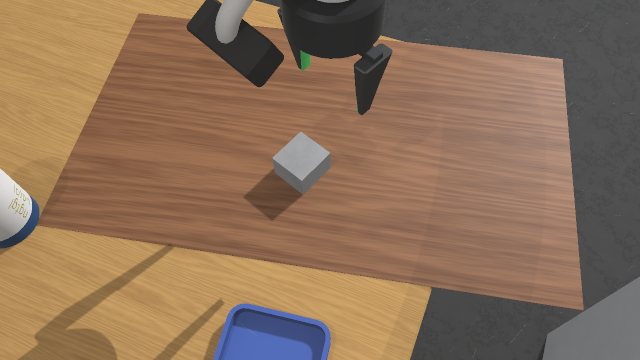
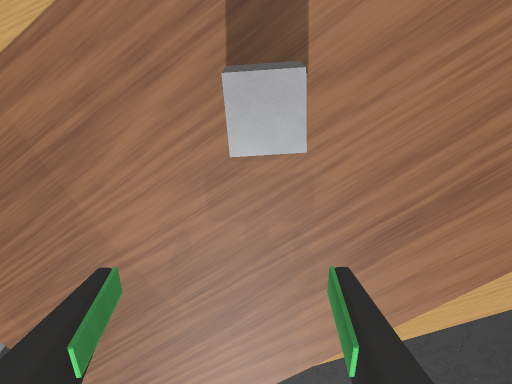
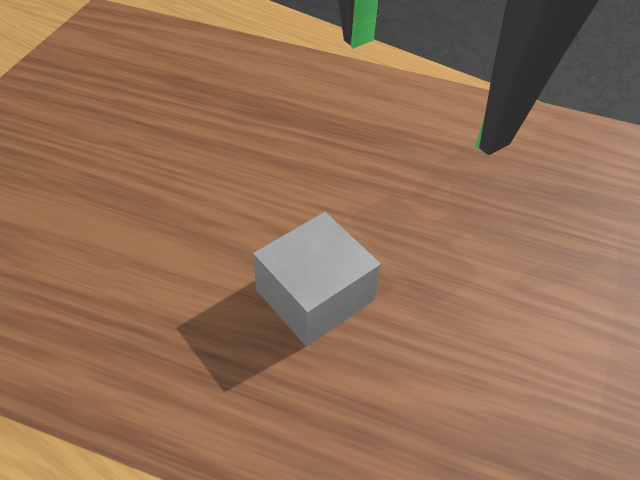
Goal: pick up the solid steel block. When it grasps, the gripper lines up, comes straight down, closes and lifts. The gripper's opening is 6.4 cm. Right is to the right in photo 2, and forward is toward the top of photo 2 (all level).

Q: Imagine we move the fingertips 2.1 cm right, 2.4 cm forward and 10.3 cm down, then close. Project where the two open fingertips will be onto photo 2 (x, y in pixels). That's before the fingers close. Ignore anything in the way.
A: (217, 119) and (337, 119)

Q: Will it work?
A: Yes.
